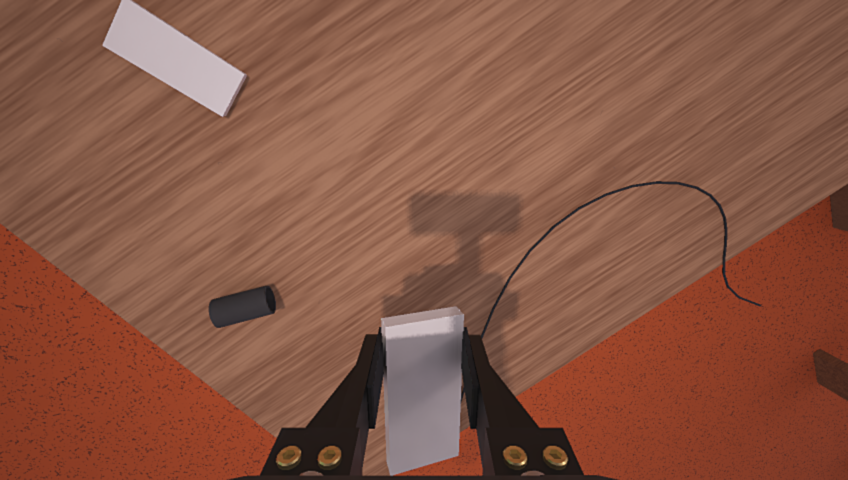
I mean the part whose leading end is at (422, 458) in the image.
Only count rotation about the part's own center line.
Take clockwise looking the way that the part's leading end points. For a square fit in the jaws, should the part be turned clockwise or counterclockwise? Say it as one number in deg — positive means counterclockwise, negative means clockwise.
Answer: -18
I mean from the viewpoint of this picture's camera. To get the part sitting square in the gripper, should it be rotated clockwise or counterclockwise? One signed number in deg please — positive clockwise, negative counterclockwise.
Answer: +18
